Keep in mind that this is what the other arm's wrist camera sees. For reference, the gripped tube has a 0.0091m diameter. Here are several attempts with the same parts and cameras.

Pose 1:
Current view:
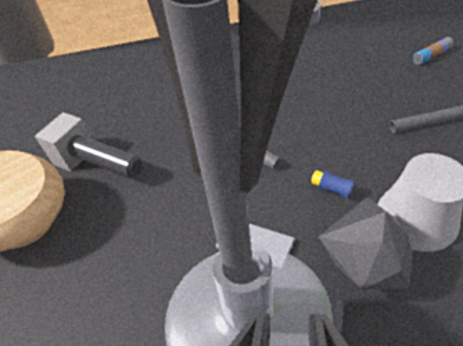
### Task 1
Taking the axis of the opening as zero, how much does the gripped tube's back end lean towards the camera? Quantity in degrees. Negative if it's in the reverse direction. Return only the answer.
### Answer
0
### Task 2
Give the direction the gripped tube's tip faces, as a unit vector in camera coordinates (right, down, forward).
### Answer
[-0.02, 0.57, 0.82]

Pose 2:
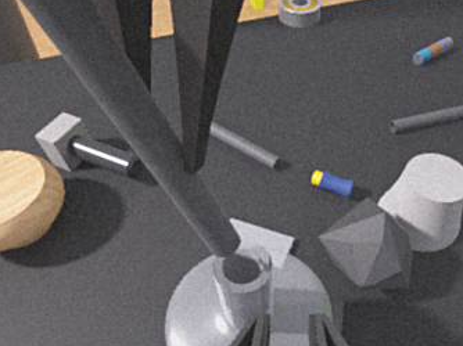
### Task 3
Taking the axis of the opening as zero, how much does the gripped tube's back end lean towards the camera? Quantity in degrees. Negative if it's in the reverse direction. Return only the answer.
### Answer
-7
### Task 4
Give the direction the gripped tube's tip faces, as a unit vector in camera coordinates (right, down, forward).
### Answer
[0.27, 0.59, 0.76]

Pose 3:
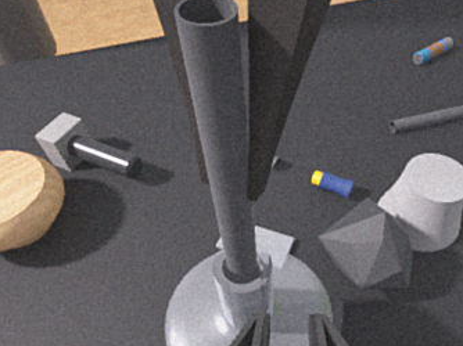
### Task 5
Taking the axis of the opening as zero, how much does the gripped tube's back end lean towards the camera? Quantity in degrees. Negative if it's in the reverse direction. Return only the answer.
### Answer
0
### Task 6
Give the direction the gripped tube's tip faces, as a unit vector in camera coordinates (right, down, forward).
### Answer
[-0.02, 0.57, 0.82]
